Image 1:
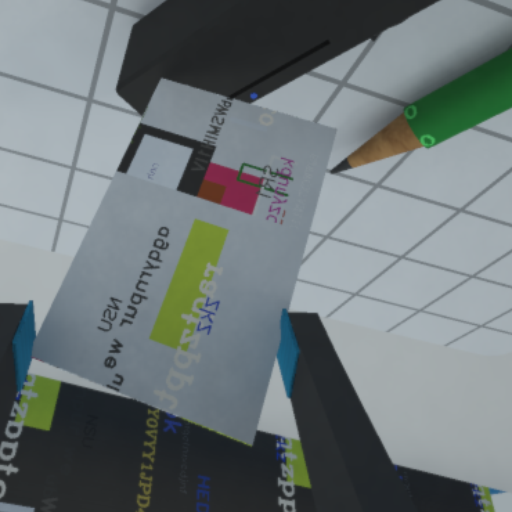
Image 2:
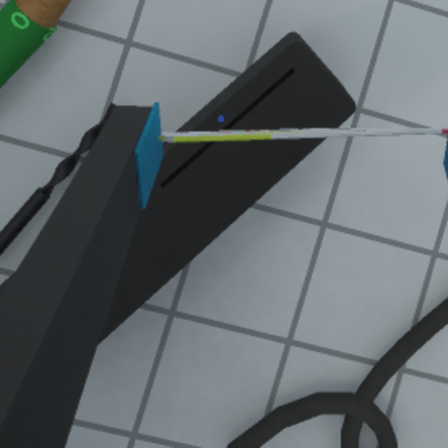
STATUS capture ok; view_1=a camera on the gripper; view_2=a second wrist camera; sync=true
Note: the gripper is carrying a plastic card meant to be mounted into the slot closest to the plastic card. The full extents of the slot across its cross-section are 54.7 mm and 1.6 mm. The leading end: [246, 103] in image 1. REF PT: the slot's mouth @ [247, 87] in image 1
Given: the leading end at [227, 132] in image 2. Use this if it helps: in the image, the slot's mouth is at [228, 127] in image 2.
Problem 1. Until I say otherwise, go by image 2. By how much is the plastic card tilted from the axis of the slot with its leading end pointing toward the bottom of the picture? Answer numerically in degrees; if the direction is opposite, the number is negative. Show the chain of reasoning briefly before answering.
Leading end at [227, 132]
50 mm back along its center line: [273, 133]
If it were straight, that would be at [214, 189]
The difference has a component of 50.2 px toward the top of the picture
At about 4.45 px/mm, that's 50.2 / 4.45 = 11.3 mm
Its rear end leans asin(11.3 / 50) = 13° that way, so its leading end points toward the bottom of the picture
=> 13
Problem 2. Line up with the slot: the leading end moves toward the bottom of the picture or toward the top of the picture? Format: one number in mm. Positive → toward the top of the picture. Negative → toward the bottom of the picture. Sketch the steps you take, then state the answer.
Leading end at [227, 132], slot at [228, 127]
Gap along the axis ≈ 7.0 mm
Pushed straight in, it lands at [229, 126]
Its miss has a component of 0.4 px toward the top of the picture
Scale that way ≈ 3.18 px/mm
Offset = 0.4 / 3.18 = 0.1 mm
=> -0.1
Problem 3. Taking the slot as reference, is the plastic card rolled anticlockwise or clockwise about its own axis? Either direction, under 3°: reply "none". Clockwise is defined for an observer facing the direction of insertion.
Clockwise
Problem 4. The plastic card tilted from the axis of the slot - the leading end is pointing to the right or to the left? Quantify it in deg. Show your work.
Leading end at [227, 132]
50 mm back along its center line: [273, 133]
If it were straight, that would be at [214, 189]
The difference has a component of 58.5 px to the right
At about 4.46 px/mm, that's 58.5 / 4.46 = 13.1 mm
Its rear end leans asin(13.1 / 50) = 15° that way, so its leading end points to the left
=> Left, 15°
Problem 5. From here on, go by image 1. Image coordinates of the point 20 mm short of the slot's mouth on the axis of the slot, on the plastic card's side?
[247, 133]
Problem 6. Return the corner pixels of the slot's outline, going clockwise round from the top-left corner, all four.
[179, 124], [325, 40], [328, 44], [182, 127]
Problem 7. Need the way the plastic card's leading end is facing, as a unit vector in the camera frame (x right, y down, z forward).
[0.34, -0.83, 0.43]
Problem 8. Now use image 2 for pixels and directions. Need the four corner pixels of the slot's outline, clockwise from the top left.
[161, 183], [290, 69], [293, 72], [164, 186]
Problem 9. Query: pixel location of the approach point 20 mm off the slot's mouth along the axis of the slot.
[224, 144]
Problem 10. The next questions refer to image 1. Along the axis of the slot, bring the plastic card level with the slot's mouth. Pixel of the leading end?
[246, 88]
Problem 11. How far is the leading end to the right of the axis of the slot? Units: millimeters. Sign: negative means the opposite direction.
-0.2
